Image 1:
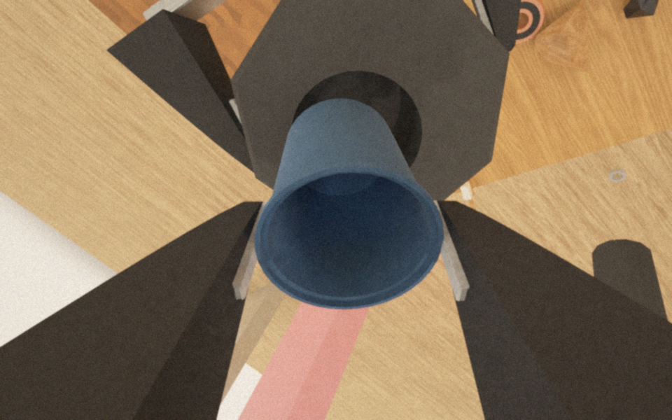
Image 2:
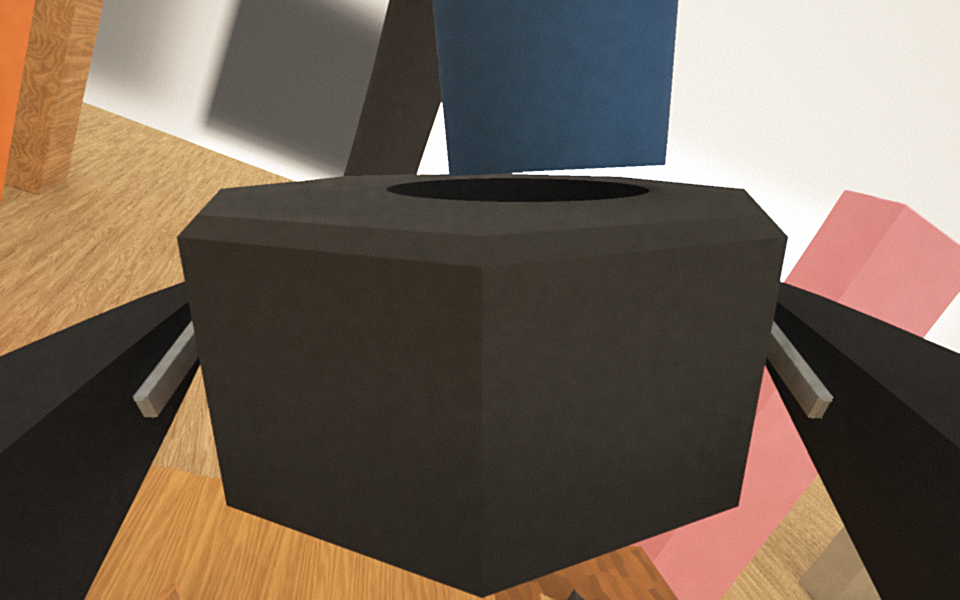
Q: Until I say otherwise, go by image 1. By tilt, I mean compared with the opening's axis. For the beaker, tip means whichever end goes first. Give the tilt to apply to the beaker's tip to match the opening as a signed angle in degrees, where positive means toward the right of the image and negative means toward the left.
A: +4°
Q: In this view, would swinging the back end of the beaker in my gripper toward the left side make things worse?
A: No
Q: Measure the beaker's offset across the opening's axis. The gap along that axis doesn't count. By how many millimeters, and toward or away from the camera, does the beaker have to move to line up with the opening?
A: 3.4 mm toward the camera.
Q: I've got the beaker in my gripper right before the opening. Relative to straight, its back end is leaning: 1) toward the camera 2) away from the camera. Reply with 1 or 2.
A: 2
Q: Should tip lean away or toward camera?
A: away
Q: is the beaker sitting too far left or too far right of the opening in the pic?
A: too far left
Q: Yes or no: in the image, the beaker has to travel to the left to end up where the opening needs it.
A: No
